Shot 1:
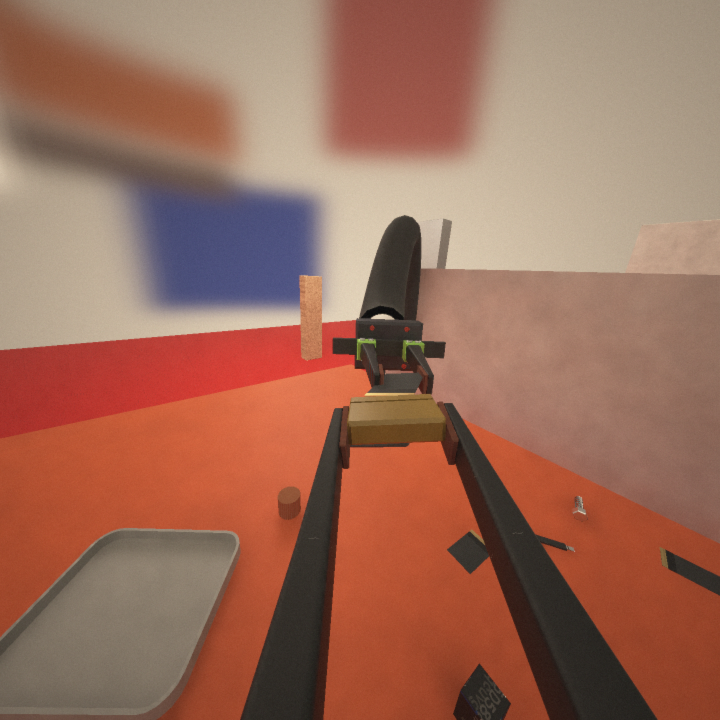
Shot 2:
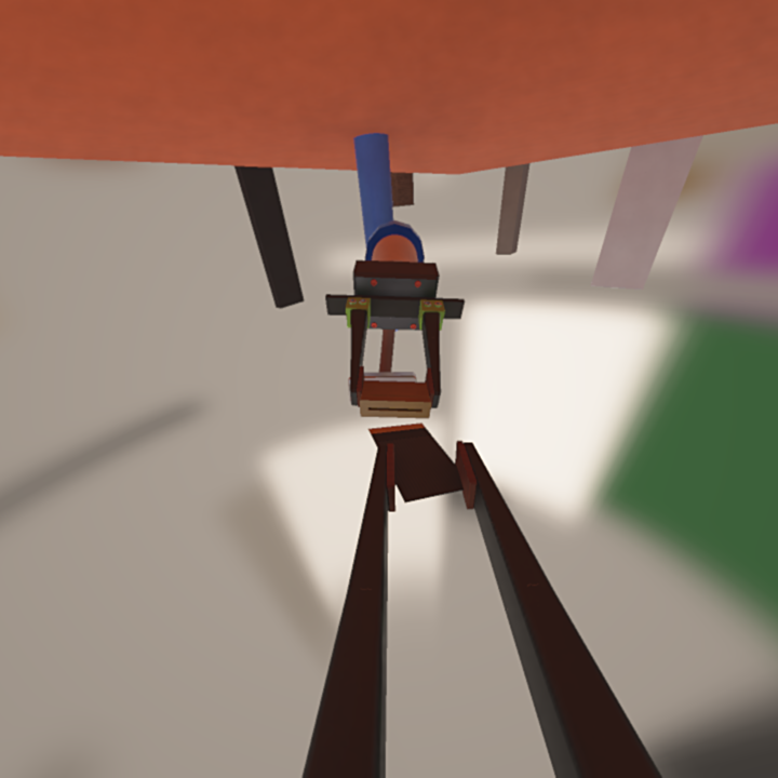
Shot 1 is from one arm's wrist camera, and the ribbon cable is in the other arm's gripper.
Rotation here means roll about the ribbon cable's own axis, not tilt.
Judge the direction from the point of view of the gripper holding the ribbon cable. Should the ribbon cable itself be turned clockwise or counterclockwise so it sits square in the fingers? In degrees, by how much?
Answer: Counterclockwise, 11 degrees
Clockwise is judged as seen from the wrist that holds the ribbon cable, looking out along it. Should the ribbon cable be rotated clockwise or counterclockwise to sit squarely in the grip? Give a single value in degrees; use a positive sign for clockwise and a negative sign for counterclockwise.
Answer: -11
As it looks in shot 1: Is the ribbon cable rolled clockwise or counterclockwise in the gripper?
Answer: Counterclockwise
